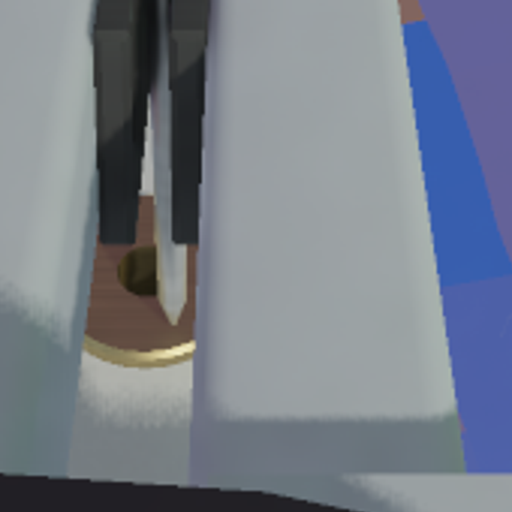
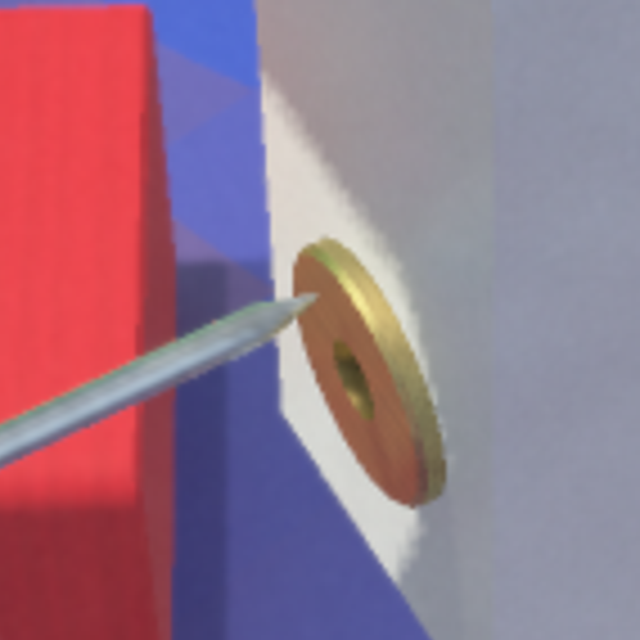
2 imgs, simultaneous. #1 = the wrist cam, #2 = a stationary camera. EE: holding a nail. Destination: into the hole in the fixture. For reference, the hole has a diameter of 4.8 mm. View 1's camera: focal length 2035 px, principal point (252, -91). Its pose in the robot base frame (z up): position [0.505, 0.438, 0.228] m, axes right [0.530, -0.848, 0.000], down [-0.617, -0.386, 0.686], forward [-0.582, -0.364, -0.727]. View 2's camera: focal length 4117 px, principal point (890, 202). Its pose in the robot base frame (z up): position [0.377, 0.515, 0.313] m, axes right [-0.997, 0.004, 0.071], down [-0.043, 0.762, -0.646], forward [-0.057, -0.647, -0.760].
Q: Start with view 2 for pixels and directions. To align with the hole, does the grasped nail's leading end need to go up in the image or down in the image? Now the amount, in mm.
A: 5.0 mm down

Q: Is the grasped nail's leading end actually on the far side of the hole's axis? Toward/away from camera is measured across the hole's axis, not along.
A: no

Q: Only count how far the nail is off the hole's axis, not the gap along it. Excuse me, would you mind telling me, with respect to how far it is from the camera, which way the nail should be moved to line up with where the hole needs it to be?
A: Farther from the camera

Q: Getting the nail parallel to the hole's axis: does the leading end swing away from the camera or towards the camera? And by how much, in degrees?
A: 3.8° away

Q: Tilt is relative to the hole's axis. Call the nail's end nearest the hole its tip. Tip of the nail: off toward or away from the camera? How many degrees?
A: Toward, 3.8°
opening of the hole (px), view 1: (148, 271)
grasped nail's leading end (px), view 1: (173, 324)
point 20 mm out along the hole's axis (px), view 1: (138, 98)
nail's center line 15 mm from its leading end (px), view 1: (168, 184)
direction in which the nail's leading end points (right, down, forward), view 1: [0.00, 0.78, 0.63]
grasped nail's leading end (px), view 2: (316, 296)
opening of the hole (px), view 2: (353, 380)
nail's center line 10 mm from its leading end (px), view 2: (147, 376)
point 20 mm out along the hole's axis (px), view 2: (13, 526)
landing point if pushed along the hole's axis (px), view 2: (332, 289)
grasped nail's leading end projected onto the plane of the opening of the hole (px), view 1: (173, 331)

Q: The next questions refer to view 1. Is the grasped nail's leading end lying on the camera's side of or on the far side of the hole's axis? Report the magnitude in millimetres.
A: 5.7 mm to the camera's side

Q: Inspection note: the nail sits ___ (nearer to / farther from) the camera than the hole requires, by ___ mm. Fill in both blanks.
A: Nearer to, 5.7 mm

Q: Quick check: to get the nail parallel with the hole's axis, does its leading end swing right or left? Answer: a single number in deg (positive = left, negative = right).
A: -0.5
